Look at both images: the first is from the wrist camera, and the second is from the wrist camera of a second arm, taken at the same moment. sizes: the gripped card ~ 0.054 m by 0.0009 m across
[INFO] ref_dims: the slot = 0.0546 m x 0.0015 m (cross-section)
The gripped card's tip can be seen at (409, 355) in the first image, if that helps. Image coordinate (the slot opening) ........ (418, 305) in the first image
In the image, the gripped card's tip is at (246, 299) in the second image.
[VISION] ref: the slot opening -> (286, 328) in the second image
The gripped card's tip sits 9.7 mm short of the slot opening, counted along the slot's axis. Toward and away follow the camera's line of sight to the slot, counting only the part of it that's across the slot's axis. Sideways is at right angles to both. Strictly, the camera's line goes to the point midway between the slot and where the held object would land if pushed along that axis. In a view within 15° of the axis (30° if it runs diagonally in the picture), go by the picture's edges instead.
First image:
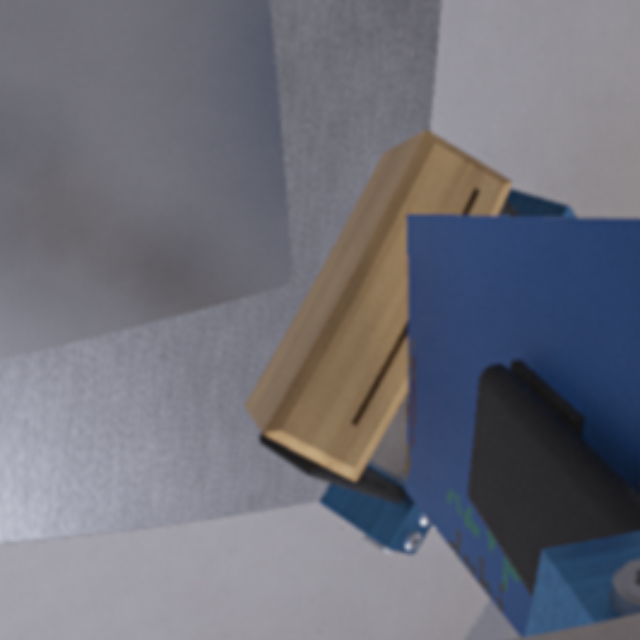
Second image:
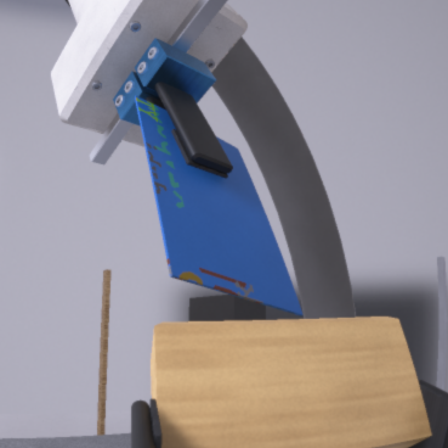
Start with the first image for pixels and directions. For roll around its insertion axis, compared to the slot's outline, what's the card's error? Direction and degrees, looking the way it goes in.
Counterclockwise 31°
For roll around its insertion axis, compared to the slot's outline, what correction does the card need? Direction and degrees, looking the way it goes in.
Clockwise 31°
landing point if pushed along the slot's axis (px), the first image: (395, 351)
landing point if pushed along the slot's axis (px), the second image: (252, 329)
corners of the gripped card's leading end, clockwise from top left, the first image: (406, 221), (410, 220), (409, 482), (404, 482)
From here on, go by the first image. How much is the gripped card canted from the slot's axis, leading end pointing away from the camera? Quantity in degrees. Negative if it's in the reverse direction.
1
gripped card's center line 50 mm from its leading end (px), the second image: (210, 179)
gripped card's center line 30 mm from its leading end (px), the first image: (460, 388)
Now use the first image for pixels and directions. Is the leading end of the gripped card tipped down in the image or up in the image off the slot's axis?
up
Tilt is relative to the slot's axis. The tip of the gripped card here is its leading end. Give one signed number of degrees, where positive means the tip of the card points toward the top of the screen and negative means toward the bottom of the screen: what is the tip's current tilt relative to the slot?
5
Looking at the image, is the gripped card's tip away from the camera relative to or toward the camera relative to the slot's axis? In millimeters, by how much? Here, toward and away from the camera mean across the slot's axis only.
toward, 3 mm
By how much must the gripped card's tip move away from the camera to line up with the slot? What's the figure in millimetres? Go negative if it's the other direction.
3
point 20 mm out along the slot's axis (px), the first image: (453, 309)
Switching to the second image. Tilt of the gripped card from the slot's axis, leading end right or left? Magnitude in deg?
right, 4 deg
